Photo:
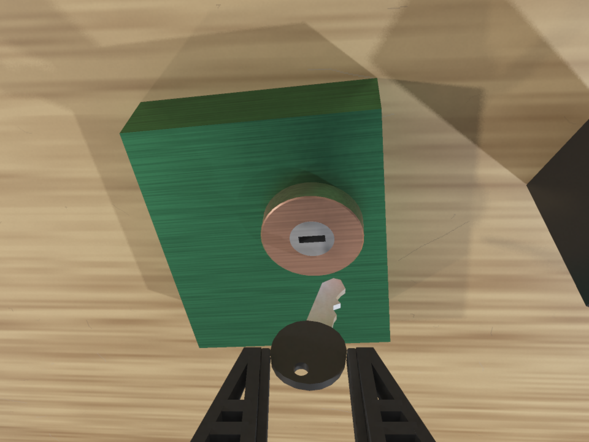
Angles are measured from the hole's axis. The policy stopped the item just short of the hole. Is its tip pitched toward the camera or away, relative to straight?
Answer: Its tip is pitched toward the camera.
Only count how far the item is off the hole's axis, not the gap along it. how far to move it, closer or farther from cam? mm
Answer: closer, 10.9 mm
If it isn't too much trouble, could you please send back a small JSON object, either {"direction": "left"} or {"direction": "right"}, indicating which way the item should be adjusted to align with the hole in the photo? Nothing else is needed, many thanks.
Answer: {"direction": "left"}
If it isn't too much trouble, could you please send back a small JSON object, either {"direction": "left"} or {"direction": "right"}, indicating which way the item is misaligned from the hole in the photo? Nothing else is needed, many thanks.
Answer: {"direction": "right"}
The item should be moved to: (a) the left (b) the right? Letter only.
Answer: a
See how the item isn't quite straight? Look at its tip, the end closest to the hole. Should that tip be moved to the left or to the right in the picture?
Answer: Left
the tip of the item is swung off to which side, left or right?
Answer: right
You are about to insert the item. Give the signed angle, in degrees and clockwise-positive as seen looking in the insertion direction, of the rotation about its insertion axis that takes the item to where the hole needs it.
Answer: -8°
